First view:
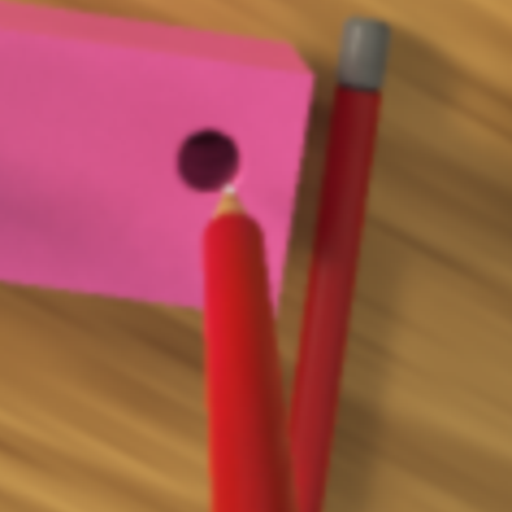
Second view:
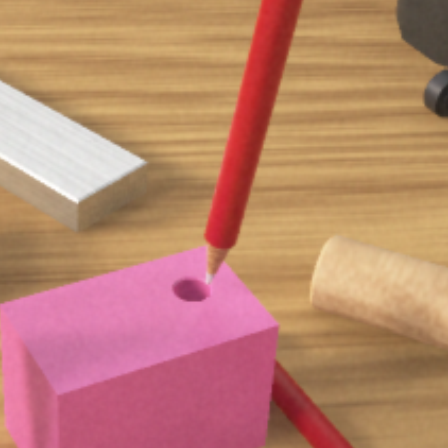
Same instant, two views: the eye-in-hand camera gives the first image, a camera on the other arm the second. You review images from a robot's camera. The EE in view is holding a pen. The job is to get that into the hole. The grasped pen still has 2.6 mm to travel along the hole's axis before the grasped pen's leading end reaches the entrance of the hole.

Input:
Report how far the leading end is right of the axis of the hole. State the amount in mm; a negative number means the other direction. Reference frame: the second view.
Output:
3.7

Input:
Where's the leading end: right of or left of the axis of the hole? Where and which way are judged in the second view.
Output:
right

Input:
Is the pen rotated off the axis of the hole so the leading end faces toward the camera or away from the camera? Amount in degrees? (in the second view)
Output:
9.3° away

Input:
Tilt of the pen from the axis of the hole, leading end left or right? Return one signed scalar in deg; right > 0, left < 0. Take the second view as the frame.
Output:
-6.9

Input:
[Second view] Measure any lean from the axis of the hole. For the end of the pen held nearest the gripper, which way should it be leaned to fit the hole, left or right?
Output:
left
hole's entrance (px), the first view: (209,162)
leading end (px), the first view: (229,187)
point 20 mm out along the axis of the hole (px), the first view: (214,194)
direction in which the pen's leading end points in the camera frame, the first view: [-0.02, -0.33, 0.94]
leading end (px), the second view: (208,282)
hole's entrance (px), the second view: (192,288)
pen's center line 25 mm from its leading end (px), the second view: (228,207)
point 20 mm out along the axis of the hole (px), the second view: (196,219)
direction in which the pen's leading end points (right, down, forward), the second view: [-0.15, 0.65, 0.75]
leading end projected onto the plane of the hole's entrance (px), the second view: (208,291)
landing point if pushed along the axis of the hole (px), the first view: (228,183)

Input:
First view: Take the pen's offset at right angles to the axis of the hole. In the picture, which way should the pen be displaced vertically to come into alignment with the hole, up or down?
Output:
Up

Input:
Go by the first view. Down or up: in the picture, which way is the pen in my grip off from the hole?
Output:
down

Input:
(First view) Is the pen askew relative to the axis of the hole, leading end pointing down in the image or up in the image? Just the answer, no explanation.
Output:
up
